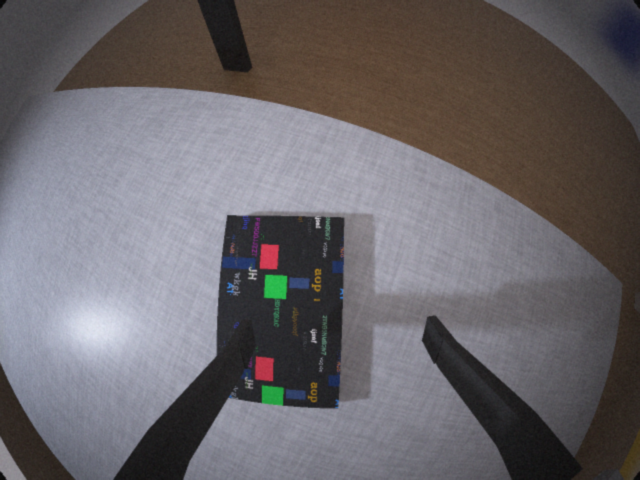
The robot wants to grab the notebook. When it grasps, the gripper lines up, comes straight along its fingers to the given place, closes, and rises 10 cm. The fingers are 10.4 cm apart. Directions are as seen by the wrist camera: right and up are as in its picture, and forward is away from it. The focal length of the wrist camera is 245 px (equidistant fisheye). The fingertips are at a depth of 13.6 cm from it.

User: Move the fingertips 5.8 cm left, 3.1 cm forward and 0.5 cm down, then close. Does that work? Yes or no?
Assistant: No
